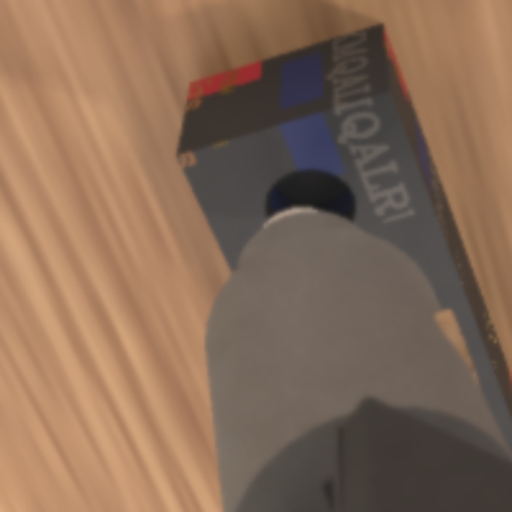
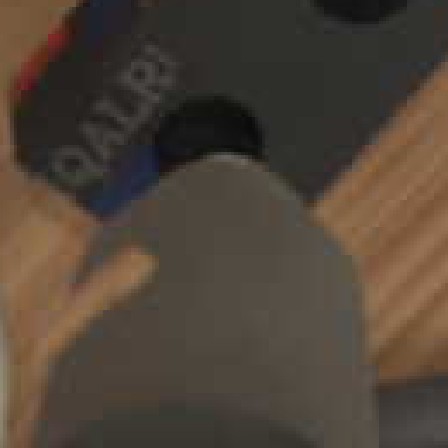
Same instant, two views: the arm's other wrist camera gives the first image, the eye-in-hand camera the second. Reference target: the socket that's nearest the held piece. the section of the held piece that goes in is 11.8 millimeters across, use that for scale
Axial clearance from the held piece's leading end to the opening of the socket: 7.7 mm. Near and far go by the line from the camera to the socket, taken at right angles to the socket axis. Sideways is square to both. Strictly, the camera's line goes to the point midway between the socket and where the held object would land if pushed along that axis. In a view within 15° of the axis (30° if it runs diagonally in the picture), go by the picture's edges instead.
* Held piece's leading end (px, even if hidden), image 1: (296, 241)
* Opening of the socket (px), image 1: (310, 208)
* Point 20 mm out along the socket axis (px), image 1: (309, 305)
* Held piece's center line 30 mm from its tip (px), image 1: (332, 368)
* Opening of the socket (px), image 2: (208, 149)
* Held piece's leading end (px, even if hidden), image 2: (227, 197)
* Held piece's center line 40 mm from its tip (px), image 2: (207, 425)
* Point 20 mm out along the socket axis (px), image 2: (244, 243)
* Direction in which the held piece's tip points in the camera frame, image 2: [0.12, -0.30, 0.95]
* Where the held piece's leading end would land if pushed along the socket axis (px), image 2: (214, 162)
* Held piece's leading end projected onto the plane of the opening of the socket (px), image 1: (297, 206)
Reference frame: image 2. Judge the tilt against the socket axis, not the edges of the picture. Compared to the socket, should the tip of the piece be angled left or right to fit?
Left.
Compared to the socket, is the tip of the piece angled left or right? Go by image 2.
Right.
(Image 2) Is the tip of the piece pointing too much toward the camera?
No
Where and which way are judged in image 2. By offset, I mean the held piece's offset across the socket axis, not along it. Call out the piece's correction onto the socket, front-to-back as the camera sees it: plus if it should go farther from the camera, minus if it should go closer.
-1.8 mm
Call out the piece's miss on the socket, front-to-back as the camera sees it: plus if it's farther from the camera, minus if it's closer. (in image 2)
+1.8 mm
